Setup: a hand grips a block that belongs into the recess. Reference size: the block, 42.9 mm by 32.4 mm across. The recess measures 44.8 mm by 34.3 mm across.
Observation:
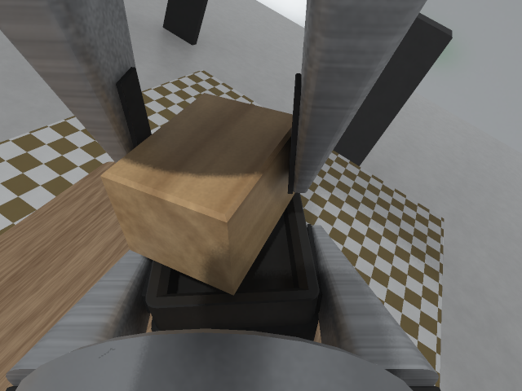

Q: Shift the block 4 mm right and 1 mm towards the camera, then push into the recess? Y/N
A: No. Turn the block 28.7° counterclockwise, as seen from its back end. Then make that move, and slide it straight in.
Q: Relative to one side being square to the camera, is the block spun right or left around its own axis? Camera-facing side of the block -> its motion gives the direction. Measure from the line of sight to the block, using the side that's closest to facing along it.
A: Left
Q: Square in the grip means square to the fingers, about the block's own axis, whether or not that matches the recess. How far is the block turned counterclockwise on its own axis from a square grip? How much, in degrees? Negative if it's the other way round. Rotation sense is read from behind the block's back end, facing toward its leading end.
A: -20.2
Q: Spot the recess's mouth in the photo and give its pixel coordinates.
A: (233, 221)
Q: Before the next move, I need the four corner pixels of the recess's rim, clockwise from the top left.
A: (183, 175), (282, 172), (299, 283), (165, 289)
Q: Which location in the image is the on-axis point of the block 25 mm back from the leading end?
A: (213, 152)
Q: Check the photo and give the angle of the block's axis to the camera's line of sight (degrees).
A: 43.1°
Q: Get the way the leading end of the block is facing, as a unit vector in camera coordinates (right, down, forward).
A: [0.00, 0.73, 0.69]
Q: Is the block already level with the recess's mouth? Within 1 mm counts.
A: Yes
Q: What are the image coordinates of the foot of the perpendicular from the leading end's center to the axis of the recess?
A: (233, 221)
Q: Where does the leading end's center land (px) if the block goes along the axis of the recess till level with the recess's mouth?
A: (220, 219)
